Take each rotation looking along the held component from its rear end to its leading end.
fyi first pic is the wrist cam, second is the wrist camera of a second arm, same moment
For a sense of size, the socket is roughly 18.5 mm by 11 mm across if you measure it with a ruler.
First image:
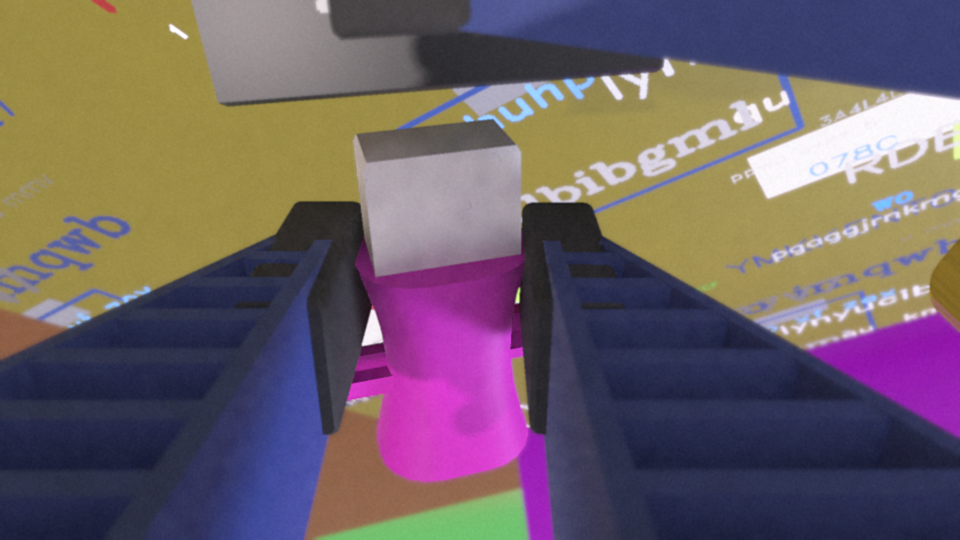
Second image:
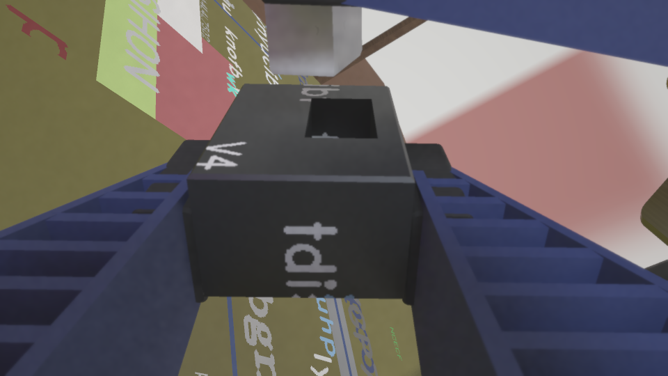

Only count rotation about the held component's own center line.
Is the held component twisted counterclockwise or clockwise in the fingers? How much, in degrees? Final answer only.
Clockwise, 15 degrees
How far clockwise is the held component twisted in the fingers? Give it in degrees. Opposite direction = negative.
15
